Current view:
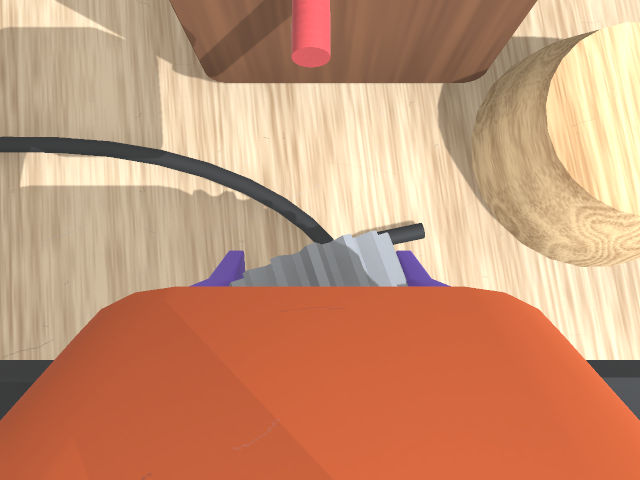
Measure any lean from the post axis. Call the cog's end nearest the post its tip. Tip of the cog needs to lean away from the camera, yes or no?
No
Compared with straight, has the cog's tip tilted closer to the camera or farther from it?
Farther from the camera.
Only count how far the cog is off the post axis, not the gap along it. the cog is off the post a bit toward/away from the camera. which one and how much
away, 15.6 mm
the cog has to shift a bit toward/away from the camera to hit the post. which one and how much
toward, 15.6 mm
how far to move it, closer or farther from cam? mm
closer, 15.6 mm
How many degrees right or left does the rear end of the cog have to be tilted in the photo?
18° left.
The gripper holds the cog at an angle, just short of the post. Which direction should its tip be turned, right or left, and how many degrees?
Right, 18 degrees
